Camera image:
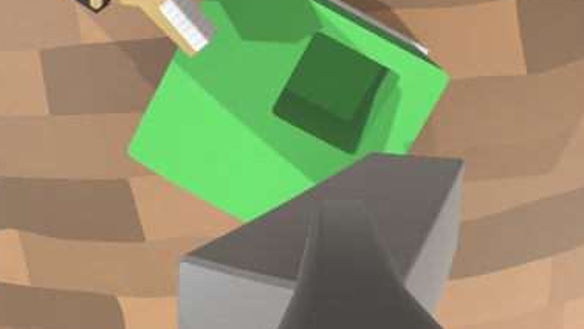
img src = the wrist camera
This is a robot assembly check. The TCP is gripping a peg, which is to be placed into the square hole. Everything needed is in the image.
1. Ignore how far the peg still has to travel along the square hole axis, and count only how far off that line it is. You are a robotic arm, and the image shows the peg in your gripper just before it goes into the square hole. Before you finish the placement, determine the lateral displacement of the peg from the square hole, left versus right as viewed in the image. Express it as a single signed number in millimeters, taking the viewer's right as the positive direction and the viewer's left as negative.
+17.9 mm
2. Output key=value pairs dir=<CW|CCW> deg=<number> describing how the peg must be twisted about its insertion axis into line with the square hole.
dir=CW deg=27
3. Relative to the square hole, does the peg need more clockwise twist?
Yes.
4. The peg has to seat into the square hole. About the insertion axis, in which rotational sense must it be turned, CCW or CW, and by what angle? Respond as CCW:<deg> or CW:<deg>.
CW:27
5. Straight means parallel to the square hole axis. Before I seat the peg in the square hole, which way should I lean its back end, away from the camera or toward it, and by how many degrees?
Away from the camera, by 15 degrees.
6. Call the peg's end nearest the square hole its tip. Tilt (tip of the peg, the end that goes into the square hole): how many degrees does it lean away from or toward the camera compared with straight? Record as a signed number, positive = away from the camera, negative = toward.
15°
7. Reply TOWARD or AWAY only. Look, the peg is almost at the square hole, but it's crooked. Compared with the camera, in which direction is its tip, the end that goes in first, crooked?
AWAY
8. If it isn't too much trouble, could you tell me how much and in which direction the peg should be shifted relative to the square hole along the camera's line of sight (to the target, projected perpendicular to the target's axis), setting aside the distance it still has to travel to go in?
43.8 mm toward the camera
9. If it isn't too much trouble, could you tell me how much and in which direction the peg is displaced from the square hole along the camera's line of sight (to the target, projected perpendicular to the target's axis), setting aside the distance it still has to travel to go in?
43.8 mm away from the camera
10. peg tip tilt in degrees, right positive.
16
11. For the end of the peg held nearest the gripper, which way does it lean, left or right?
left
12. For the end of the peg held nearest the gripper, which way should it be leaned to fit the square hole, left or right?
right
